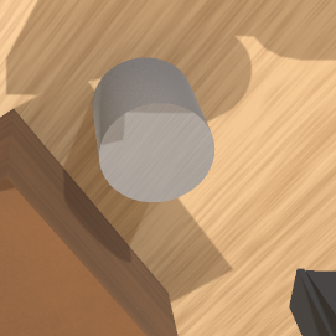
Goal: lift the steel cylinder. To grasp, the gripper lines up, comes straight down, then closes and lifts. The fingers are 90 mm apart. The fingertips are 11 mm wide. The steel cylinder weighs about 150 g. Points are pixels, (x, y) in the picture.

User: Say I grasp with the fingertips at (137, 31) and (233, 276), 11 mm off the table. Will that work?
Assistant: Yes
